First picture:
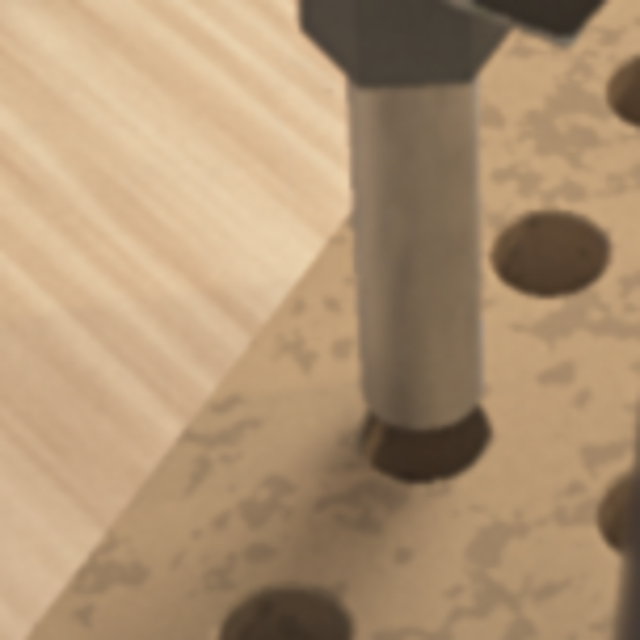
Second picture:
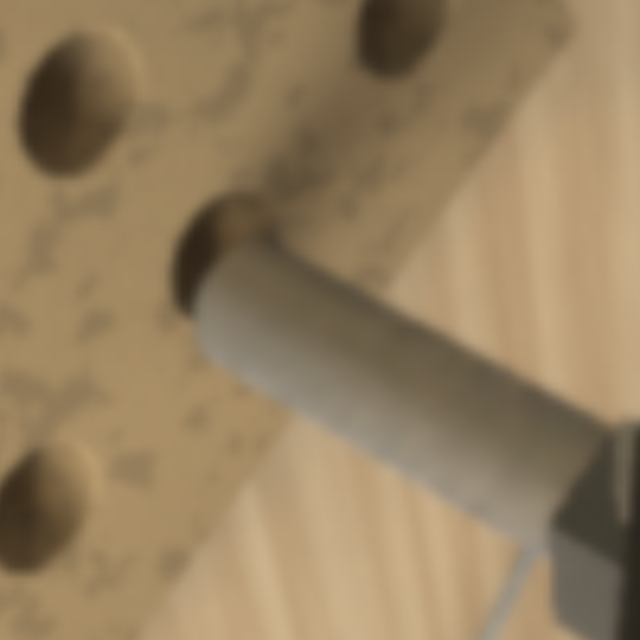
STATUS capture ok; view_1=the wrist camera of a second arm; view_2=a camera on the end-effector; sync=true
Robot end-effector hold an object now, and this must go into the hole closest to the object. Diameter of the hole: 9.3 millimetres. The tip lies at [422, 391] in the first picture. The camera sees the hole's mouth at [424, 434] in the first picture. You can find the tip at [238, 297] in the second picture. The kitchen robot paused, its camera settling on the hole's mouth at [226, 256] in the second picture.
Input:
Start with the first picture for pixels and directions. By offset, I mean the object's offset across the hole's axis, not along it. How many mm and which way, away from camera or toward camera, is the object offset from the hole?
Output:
2.2 mm away from the camera.

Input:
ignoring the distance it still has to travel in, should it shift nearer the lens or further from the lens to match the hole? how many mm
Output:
nearer the lens, 2.2 mm
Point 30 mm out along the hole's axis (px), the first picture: [406, 128]
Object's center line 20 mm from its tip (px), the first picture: [415, 189]
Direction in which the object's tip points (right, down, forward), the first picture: [-0.03, 0.76, 0.65]
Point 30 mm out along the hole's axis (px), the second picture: [555, 432]
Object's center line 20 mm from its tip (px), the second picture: [446, 417]
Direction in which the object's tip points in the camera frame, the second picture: [-0.74, -0.41, 0.54]
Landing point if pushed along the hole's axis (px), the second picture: [216, 286]
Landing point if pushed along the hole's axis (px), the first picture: [423, 412]

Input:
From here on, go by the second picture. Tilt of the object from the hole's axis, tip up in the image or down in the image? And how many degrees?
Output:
0.7 degrees up
